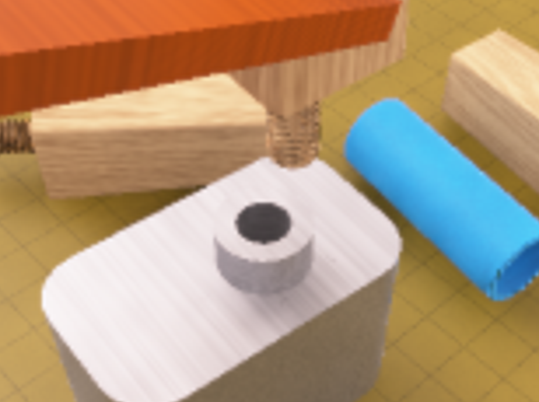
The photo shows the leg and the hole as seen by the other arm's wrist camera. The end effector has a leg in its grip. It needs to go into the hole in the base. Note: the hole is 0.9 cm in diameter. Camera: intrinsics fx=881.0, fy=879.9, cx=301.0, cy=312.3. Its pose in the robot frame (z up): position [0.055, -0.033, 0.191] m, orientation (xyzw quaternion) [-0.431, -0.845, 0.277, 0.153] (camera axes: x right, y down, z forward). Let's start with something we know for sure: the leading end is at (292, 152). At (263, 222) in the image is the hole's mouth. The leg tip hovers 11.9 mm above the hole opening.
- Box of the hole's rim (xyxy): [235, 202, 291, 243]
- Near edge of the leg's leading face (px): (293, 170)
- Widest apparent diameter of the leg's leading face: 51 px
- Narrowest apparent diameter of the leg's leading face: 35 px
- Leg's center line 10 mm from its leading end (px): (293, 99)
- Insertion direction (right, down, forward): [-0.02, 0.60, 0.80]
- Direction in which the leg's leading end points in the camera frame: [-0.02, 0.60, 0.80]
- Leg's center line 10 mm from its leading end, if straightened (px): (293, 99)
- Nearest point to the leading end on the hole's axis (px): (262, 167)
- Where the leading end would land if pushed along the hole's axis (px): (291, 207)

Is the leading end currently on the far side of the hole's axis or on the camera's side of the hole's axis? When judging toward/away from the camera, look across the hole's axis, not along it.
Far side

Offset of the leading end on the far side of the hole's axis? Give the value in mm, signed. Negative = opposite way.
3

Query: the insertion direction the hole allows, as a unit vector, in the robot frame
[0.00, 0.00, -1.00]

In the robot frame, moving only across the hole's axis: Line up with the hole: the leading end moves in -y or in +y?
-y

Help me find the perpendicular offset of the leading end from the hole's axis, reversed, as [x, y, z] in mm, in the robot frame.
[5.3, -1.6, 0.0]

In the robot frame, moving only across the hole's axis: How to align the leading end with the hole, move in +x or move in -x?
+x
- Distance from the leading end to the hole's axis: 6 mm
